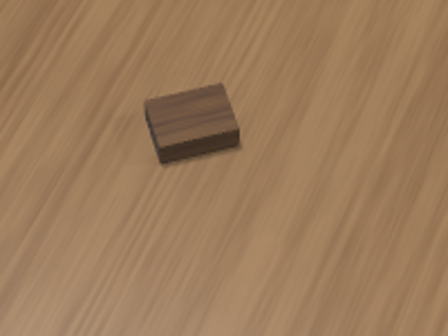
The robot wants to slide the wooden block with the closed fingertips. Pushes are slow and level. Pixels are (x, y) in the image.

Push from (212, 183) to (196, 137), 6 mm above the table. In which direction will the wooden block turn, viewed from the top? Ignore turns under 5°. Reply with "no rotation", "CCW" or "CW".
no rotation
